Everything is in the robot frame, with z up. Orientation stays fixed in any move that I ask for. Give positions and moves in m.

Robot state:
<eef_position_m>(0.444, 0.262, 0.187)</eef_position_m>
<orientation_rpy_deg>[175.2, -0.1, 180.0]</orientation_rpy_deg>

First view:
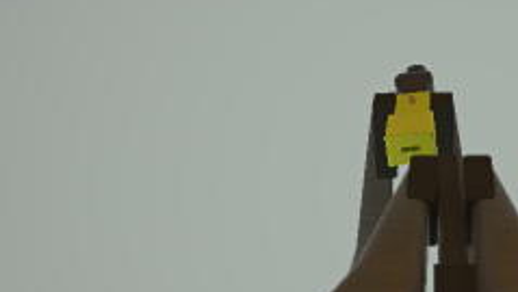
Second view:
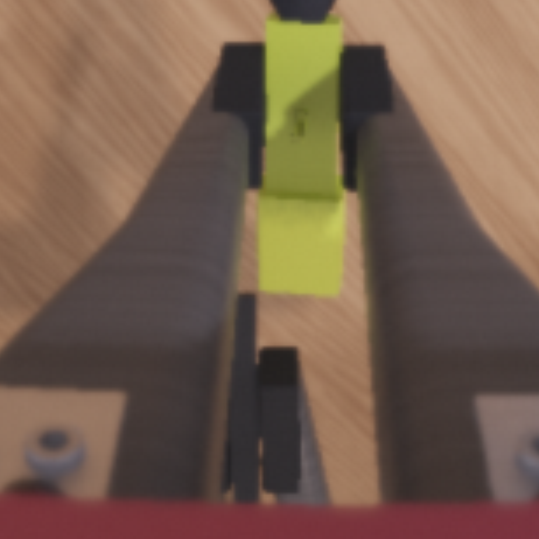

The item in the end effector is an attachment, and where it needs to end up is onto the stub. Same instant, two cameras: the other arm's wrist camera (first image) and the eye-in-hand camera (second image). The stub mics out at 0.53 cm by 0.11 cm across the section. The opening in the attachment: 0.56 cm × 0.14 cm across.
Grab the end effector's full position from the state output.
(0.444, 0.262, 0.187)
